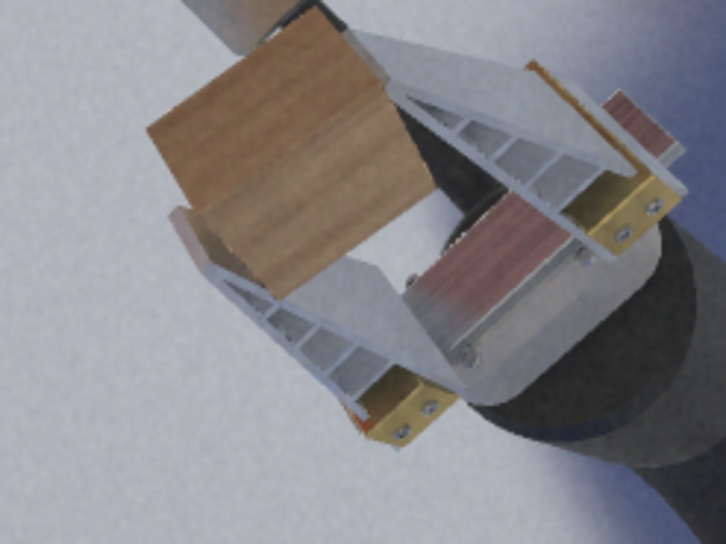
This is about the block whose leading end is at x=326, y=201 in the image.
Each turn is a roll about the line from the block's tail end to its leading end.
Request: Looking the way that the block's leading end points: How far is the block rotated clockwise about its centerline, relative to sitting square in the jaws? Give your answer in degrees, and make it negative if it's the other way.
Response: -16
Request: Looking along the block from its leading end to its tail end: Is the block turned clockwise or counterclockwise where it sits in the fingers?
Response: Clockwise
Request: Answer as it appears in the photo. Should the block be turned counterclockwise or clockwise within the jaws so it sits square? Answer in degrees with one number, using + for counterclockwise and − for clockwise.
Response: 16
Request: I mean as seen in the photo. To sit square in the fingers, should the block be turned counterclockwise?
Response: Yes
